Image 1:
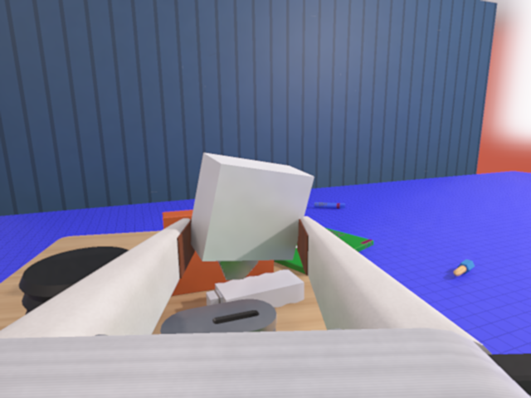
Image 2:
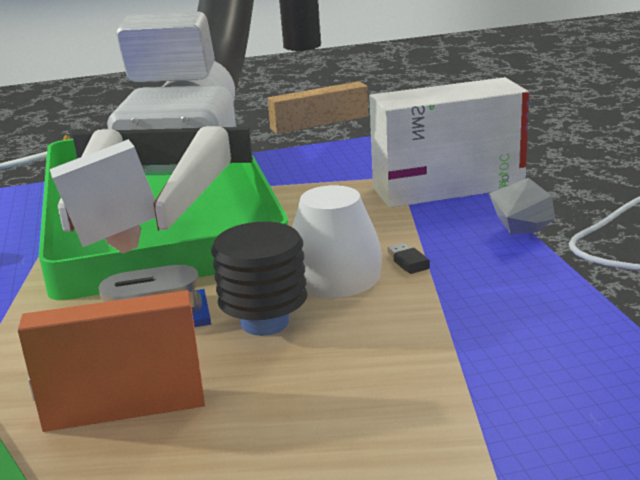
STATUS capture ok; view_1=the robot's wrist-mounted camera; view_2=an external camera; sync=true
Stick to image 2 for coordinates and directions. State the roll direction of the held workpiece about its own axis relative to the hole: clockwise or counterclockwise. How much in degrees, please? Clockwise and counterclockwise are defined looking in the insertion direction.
Counterclockwise, 9°
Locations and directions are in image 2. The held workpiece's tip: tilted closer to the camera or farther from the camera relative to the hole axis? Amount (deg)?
Closer, 6°
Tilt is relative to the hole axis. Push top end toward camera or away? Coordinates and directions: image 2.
toward
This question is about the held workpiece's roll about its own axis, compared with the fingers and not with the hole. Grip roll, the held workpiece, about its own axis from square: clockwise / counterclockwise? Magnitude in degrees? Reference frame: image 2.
Counterclockwise, 27°
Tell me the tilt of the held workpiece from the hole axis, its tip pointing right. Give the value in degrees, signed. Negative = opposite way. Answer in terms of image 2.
12
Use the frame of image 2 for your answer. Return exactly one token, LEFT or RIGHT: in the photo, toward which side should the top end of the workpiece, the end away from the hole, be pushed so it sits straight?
RIGHT
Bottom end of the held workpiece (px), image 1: [234, 279]
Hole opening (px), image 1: [236, 316]
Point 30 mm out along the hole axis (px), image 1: [234, 260]
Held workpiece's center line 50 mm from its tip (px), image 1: [256, 179]
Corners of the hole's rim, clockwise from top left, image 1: [213, 318], [255, 310], [258, 314], [215, 323]
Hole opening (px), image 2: [135, 281]
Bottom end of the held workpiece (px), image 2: [130, 250]
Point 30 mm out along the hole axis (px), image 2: [127, 234]
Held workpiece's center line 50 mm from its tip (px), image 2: [96, 169]
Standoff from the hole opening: 20 mm
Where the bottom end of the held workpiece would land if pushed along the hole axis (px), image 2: [135, 281]
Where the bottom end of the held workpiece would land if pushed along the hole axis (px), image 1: [235, 316]
